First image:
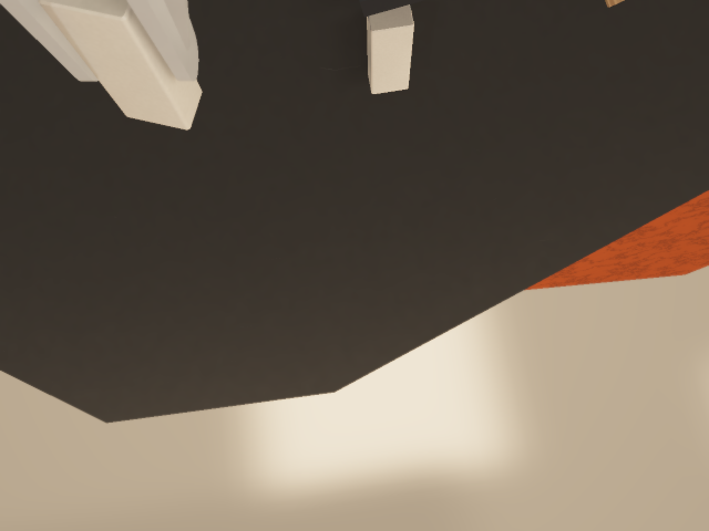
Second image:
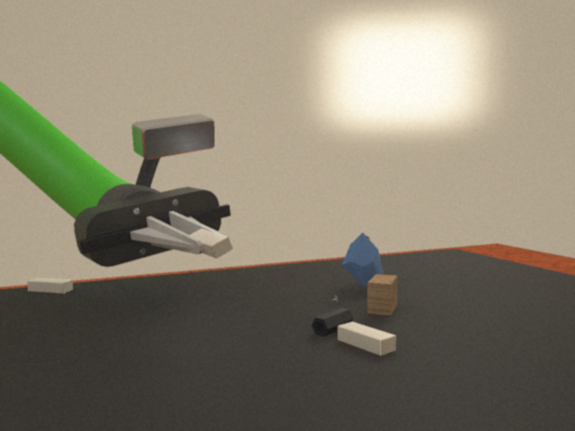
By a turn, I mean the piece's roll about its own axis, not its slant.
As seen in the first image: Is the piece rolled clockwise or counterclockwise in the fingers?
clockwise
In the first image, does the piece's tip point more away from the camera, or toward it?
away
